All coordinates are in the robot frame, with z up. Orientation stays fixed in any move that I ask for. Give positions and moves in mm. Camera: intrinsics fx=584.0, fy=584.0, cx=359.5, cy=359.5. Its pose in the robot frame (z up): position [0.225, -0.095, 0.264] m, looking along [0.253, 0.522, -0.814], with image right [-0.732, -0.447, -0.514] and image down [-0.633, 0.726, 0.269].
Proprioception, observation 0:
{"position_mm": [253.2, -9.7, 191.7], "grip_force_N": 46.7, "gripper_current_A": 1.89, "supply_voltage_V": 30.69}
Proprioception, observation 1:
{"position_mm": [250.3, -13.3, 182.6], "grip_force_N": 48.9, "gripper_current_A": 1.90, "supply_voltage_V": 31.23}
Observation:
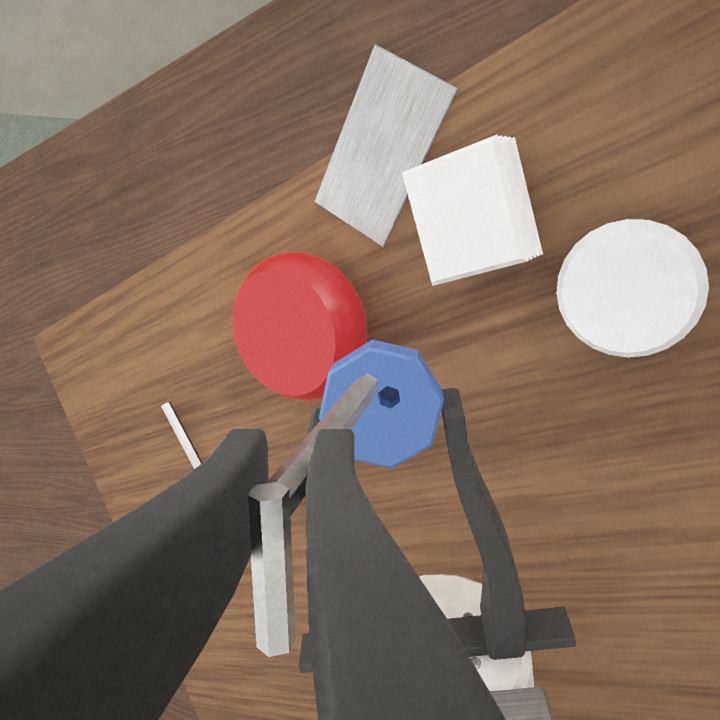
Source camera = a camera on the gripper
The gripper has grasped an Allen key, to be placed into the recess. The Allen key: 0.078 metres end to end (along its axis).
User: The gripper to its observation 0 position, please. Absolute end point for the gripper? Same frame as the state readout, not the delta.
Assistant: [253.2, -9.7, 191.7]

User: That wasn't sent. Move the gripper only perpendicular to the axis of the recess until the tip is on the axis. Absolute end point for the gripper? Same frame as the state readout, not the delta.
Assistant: [240.9, -8.3, 181.2]

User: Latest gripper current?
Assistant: 1.90 A
